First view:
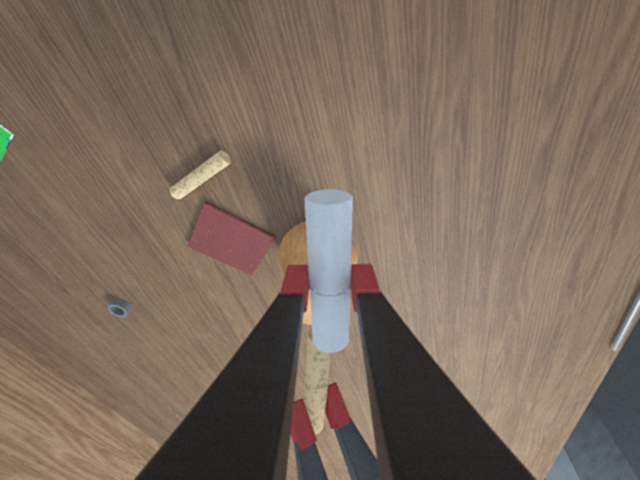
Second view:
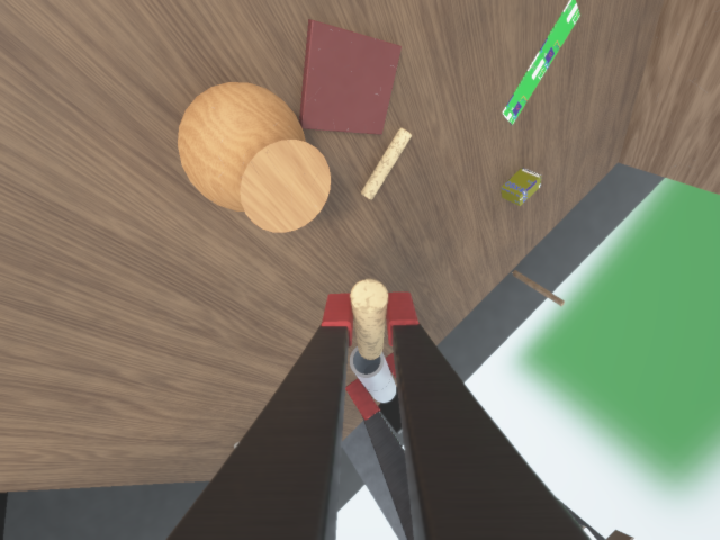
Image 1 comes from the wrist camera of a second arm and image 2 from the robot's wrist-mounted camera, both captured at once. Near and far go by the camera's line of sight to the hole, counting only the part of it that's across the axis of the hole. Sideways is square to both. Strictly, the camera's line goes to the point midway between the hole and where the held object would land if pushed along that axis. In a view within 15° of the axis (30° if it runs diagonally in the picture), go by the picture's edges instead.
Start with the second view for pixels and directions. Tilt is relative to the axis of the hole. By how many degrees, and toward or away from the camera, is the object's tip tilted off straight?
6 degrees, away from the camera.
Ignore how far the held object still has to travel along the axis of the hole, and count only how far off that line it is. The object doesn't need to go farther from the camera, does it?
No, it doesn't.
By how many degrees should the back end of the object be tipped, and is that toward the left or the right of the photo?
6°, toward the left.
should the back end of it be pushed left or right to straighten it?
left
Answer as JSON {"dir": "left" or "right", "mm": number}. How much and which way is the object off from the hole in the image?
{"dir": "right", "mm": 4.0}
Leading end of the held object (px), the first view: (320, 333)
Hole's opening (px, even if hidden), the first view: (330, 337)
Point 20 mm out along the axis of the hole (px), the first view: (331, 369)
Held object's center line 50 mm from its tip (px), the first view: (313, 413)
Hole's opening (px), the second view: (366, 360)
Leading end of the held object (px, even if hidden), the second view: (370, 347)
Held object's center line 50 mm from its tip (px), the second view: (369, 305)
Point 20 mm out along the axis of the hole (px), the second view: (358, 346)
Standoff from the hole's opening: 0.09 cm
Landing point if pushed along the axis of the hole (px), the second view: (370, 348)
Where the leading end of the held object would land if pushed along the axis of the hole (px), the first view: (320, 332)
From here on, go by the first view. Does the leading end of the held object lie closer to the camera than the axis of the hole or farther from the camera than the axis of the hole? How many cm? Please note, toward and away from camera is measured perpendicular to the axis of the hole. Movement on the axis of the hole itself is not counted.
Farther, 0.35 cm
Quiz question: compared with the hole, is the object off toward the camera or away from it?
Away from it
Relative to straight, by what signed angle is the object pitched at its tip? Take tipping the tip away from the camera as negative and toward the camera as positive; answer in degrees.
-7°
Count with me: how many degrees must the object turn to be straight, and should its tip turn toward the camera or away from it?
7 degrees, toward the camera.
